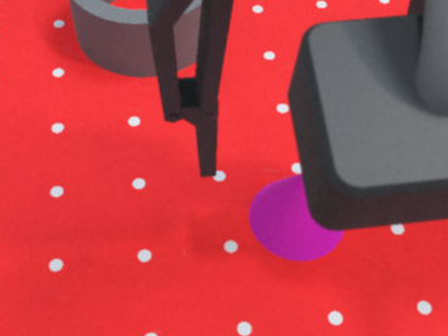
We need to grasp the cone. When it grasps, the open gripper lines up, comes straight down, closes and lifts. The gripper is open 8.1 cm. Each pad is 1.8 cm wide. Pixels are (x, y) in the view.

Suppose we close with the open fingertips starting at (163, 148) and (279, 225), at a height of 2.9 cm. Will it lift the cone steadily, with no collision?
No
